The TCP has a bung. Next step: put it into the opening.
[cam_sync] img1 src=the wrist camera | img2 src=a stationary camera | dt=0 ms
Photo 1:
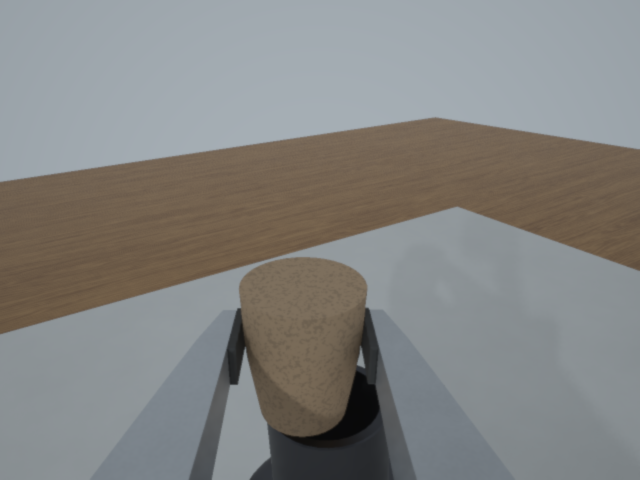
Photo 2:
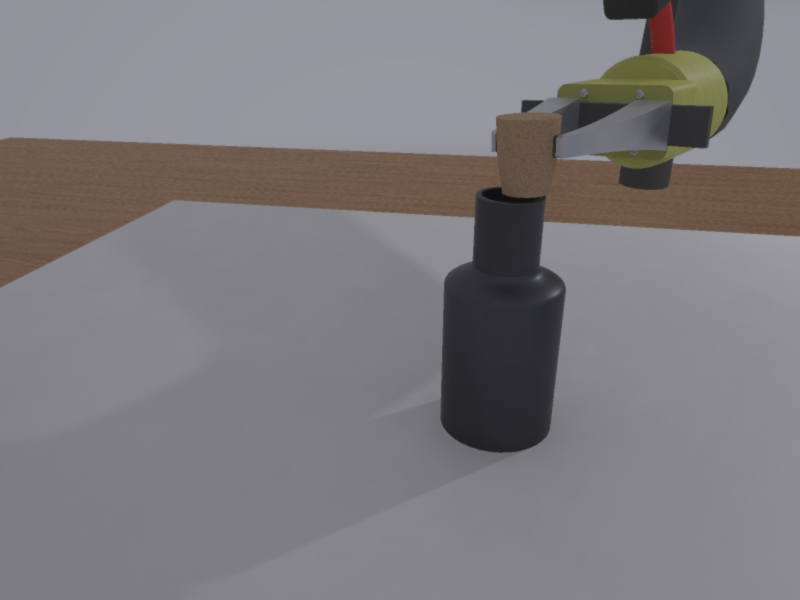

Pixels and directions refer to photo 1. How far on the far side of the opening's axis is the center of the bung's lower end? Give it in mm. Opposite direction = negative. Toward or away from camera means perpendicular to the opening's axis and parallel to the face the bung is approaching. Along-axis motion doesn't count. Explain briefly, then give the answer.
Photo 1: leading end at (303, 402), opening at (327, 398)
Photo 2: leading end at (525, 192), opening at (510, 194)
Let g be the gap along the axis, d the offset away from photo 1's camera, and s the offset to the right in photo 1
s ≈ -7.0 mm
In photo 1 it looks -0.8 mm out along the axis: 0.74 g + 0.68 d + 0.02 s = -0.8
In photo 2 it looks 1.5 mm out along the axis: 0.97 g - 0.22 d + 0.13 s = 1.5
Solving: g = 1.8 mm, d = -2.9 mm
Final answer: -2.9
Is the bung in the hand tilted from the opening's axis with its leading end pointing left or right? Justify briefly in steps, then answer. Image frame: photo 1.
Leading end at (303, 402)
30 mm back along its center line: (303, 310)
If it were straight, that would be at (297, 310)
The difference has a component of 5.9 px right
At about 3.96 px/mm, that's 5.9 / 3.96 = 1.5 mm
Its upper end leans asin(1.5 / 30) = 3° that way, so its leading end points left
Final answer: Left
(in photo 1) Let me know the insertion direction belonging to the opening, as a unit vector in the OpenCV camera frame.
[0.03, 0.92, 0.40]
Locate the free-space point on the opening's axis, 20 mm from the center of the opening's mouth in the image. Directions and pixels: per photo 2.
(513, 155)
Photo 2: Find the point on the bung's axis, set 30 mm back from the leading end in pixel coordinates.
(528, 131)
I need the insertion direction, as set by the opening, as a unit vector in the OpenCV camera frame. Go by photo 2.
[0.00, 0.91, 0.41]
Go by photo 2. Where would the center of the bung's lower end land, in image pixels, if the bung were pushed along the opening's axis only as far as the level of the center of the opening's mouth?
(525, 195)
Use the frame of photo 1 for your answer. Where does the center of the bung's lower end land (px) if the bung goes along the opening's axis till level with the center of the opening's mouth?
(303, 407)
